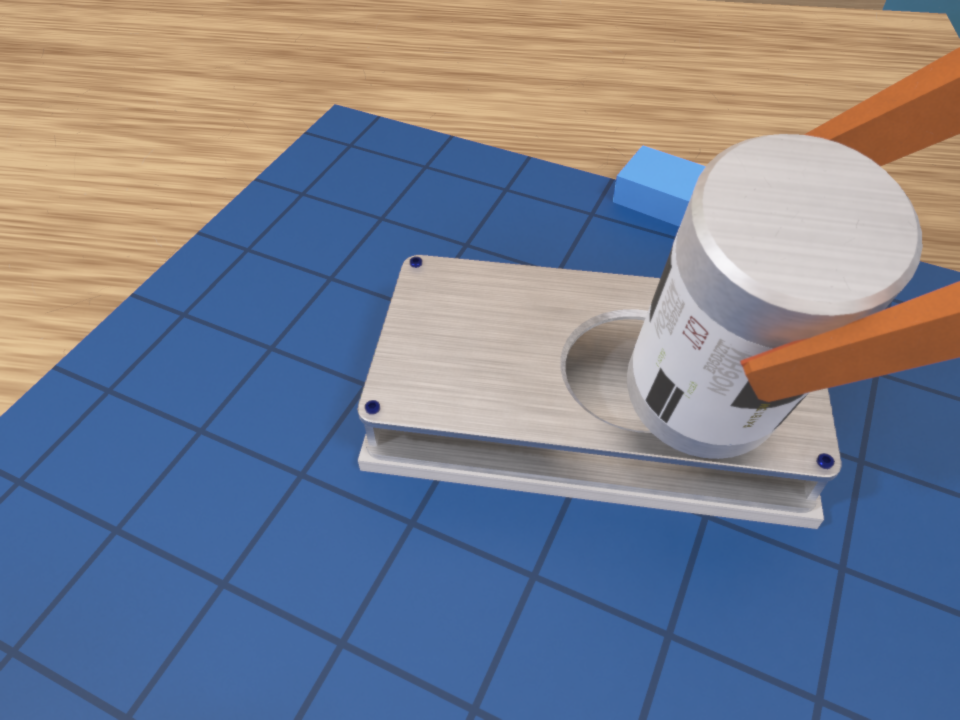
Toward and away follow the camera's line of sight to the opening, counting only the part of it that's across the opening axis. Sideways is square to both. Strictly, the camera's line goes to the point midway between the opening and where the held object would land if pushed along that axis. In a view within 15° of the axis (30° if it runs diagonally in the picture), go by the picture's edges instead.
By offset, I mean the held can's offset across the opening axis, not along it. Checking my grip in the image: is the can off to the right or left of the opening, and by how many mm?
Right, 22.3 mm
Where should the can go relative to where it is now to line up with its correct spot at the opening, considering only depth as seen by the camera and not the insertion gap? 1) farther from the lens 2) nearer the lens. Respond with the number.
1
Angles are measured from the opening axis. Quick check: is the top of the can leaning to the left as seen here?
No.
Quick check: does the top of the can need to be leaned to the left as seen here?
Yes.
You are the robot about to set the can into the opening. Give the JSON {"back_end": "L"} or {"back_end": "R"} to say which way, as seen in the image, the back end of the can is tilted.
{"back_end": "R"}
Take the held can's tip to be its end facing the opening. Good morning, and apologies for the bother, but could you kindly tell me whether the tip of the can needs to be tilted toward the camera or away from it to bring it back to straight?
Toward
